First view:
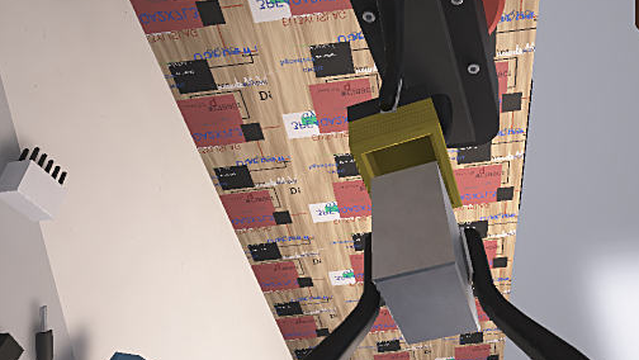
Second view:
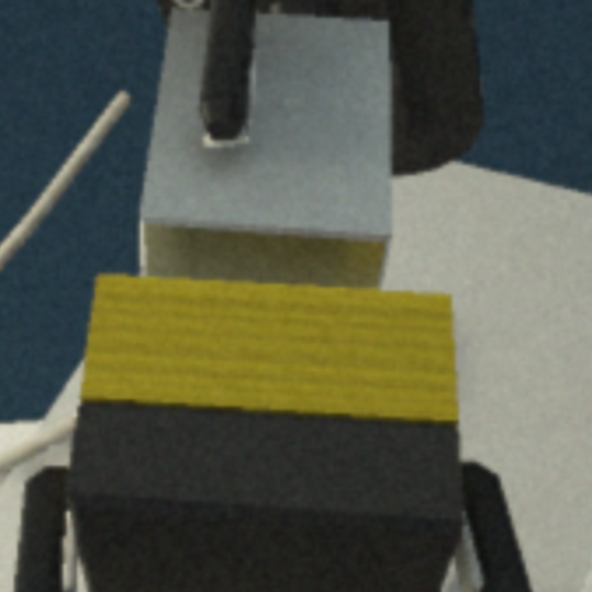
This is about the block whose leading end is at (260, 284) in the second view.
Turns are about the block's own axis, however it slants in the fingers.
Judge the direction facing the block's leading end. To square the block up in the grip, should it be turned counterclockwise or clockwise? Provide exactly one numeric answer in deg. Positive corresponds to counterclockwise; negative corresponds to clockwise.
16
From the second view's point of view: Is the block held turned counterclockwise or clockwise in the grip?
clockwise
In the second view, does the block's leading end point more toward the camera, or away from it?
toward
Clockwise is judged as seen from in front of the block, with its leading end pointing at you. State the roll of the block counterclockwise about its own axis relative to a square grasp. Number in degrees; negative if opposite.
-16
